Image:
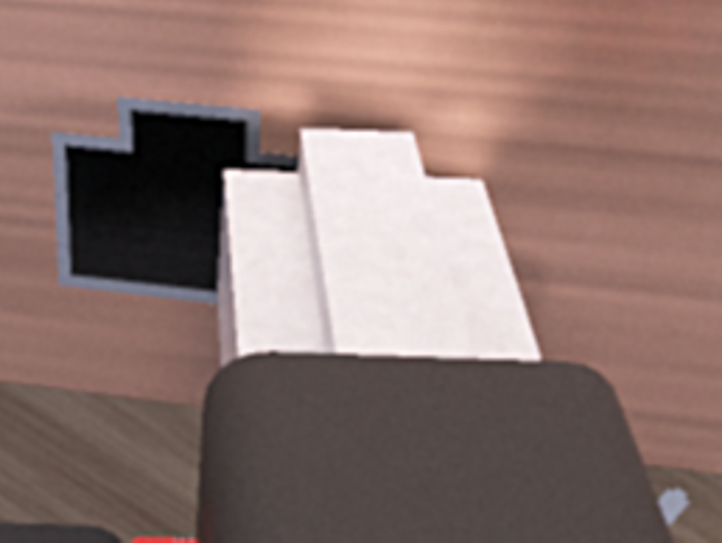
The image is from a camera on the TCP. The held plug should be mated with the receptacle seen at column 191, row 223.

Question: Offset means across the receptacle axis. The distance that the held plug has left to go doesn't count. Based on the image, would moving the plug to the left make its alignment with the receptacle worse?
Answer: No
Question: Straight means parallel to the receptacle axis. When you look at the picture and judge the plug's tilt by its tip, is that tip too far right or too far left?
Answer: The tip is too far left.
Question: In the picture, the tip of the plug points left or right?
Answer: left
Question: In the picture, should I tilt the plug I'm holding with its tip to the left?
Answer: No
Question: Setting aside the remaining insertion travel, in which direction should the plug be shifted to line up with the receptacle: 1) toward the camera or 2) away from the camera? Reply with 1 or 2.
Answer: 2
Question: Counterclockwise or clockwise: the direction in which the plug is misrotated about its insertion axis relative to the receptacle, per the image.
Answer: clockwise
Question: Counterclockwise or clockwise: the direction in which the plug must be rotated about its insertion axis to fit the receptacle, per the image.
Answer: counterclockwise
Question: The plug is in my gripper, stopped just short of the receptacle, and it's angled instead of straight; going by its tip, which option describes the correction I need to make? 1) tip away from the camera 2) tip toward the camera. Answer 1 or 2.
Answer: 2
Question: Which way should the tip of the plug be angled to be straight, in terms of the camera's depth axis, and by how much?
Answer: Toward the camera, 3°
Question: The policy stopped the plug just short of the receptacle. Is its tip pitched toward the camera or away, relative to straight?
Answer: Its tip is pitched away from the camera.
